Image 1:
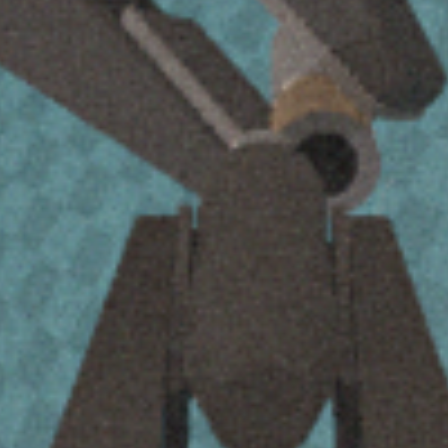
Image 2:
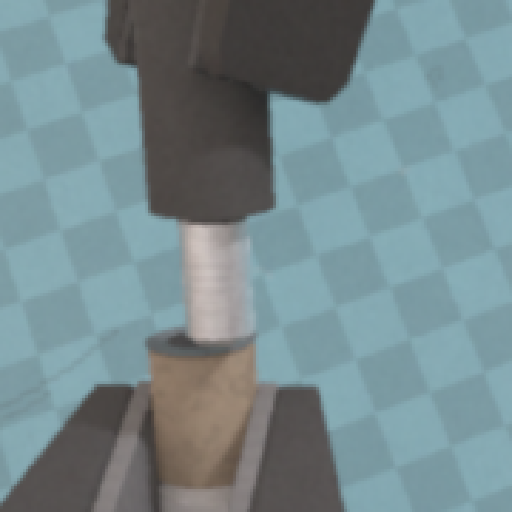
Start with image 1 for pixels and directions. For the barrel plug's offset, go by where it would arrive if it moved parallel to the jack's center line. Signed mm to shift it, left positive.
-5.2 mm

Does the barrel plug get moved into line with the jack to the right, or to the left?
right

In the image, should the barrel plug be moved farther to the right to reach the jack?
Yes

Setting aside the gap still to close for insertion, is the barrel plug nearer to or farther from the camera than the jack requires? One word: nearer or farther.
nearer

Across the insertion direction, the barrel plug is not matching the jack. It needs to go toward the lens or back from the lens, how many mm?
Back from the lens, 1.3 mm.

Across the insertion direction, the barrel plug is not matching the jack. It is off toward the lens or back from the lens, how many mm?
Toward the lens, 1.3 mm.
